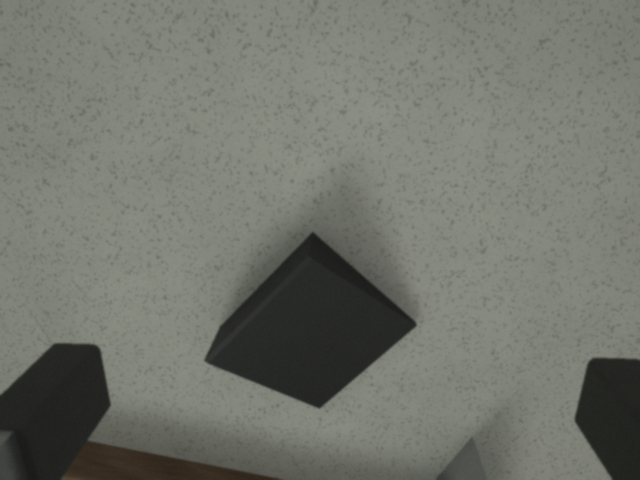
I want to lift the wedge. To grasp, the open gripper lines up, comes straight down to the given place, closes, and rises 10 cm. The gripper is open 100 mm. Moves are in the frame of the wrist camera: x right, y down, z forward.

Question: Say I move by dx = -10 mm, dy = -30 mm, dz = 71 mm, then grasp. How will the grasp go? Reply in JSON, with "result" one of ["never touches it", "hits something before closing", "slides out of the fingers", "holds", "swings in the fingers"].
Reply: {"result": "slides out of the fingers"}
